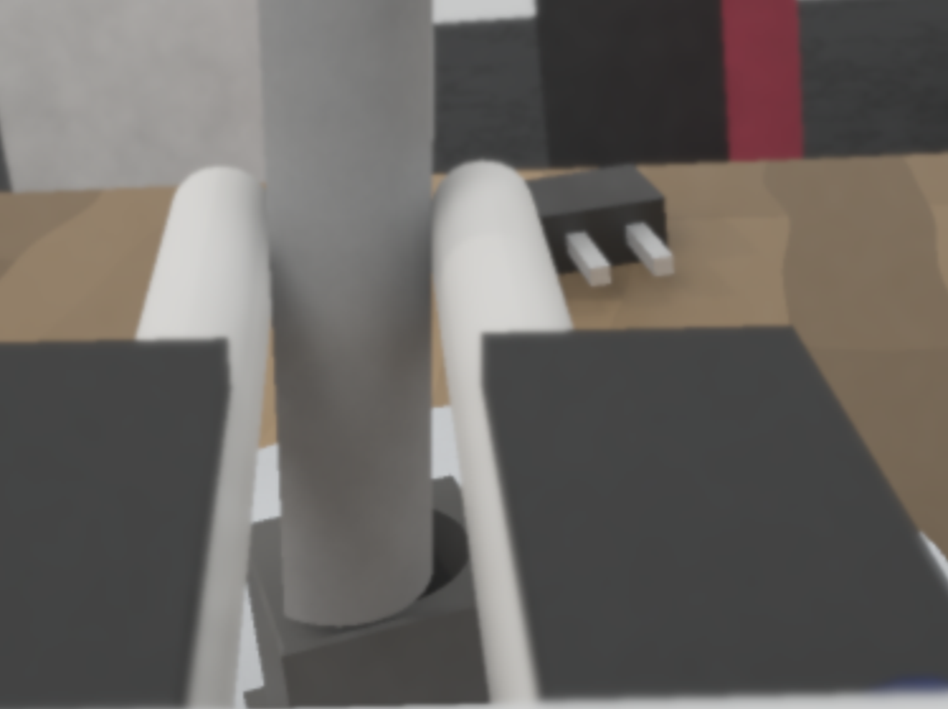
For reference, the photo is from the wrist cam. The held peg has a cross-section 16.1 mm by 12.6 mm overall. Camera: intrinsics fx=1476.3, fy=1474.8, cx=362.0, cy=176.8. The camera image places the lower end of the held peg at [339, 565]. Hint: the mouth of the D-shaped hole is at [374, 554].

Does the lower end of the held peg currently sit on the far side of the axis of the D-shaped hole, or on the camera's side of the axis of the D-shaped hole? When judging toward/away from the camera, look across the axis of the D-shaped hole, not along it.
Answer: Camera's side
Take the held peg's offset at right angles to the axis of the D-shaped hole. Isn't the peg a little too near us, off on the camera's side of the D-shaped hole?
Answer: Yes
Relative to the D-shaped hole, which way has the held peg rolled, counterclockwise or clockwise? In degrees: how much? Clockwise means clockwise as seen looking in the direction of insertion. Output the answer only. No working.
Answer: 14° clockwise
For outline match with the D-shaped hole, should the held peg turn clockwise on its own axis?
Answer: No
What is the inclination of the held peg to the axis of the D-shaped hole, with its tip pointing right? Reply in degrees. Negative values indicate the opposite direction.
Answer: -6
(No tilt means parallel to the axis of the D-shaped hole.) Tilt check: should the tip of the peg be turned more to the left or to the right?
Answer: right
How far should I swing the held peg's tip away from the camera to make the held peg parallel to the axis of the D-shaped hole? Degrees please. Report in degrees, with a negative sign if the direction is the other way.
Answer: -5
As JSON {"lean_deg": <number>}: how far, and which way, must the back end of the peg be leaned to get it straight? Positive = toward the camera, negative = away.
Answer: {"lean_deg": -5}
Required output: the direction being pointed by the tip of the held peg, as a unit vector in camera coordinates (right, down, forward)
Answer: [0.02, 0.93, 0.37]
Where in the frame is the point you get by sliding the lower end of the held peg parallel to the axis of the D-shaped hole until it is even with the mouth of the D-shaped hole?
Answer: [341, 577]
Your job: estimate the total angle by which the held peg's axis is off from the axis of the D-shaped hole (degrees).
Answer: 7
